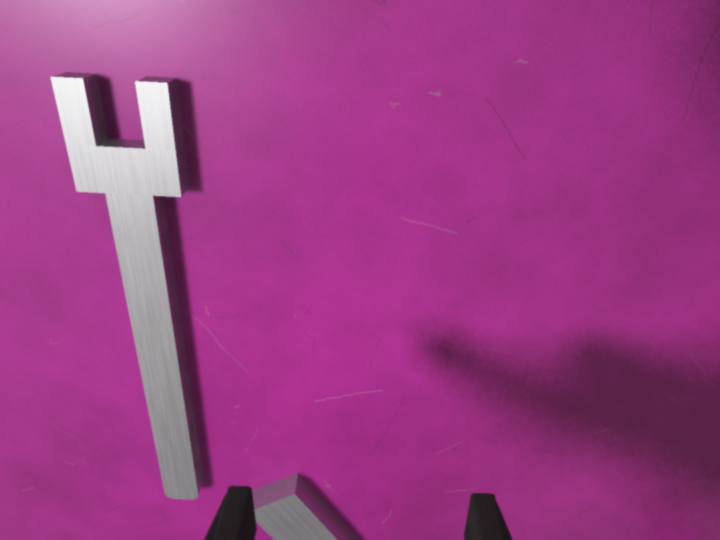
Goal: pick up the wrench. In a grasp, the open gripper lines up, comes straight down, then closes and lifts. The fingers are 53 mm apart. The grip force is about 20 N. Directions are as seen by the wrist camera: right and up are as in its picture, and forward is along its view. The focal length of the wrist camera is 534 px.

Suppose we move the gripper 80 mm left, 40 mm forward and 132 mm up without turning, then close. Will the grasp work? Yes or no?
No

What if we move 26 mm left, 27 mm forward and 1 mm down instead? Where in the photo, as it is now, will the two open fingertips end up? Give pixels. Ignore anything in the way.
[187, 469] and [363, 474]

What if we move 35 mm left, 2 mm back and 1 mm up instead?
[110, 506] and [325, 512]

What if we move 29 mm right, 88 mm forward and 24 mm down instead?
[366, 471] and [494, 475]

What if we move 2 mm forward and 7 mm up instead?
[254, 477] and [463, 483]

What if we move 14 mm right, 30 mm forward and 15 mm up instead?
[321, 416] and [494, 420]
